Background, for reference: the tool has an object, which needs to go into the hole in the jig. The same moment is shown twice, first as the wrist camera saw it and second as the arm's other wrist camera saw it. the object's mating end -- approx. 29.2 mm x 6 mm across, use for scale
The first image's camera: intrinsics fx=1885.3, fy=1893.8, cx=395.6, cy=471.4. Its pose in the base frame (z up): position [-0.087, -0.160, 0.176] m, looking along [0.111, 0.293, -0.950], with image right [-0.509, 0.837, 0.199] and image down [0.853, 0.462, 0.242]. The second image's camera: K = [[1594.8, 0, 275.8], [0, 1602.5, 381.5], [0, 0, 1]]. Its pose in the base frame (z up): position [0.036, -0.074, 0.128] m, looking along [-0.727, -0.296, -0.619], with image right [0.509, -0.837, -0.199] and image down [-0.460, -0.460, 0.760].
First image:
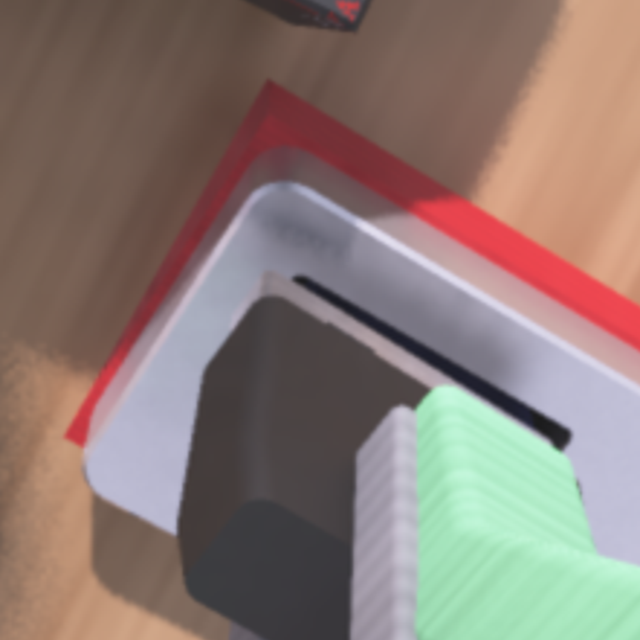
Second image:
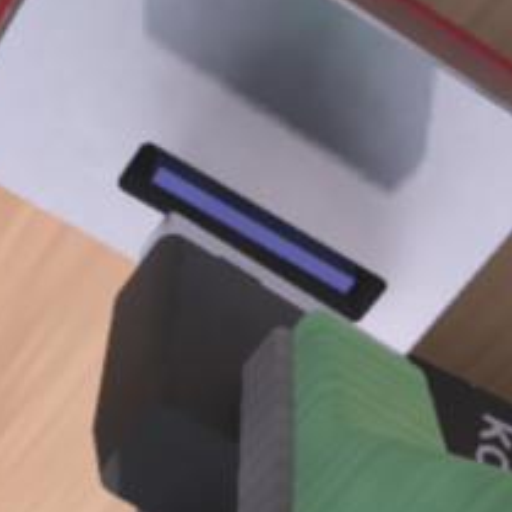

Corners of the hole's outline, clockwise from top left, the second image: [145, 138], [391, 283], [356, 325], [113, 185]
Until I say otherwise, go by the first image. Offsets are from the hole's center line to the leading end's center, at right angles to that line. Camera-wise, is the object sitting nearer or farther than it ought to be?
nearer
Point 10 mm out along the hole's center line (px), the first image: [426, 435]
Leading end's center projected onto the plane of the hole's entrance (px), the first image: [392, 343]
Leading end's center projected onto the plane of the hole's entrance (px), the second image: [279, 267]
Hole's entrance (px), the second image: [254, 235]
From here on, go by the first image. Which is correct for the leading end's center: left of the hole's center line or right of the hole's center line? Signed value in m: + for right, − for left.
-0.0022
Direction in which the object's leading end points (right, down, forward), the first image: [0.00, -0.54, 0.84]
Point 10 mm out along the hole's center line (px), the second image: [250, 288]
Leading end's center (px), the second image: [277, 307]
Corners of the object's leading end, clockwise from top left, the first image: [268, 264], [555, 443], [513, 491], [228, 319]
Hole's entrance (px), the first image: [420, 381]
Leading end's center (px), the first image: [395, 382]
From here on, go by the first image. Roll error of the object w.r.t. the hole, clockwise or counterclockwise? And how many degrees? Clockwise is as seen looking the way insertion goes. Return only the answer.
2.0 degrees clockwise
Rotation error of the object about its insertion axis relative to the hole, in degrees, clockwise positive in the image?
+2.0
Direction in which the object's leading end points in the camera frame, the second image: [0.00, -0.54, 0.84]
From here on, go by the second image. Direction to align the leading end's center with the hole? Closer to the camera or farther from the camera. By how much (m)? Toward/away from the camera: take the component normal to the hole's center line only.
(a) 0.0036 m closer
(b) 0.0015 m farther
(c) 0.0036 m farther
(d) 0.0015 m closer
a
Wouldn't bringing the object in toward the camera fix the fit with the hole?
Yes
